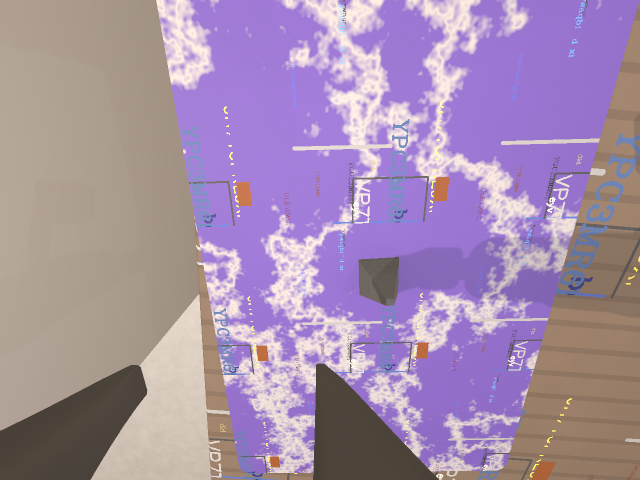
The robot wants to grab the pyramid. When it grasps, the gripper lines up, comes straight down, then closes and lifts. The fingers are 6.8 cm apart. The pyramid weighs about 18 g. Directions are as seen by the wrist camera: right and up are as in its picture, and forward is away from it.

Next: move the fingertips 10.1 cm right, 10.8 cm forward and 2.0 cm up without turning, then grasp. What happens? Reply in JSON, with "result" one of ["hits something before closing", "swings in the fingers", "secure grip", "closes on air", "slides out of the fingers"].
{"result": "secure grip"}
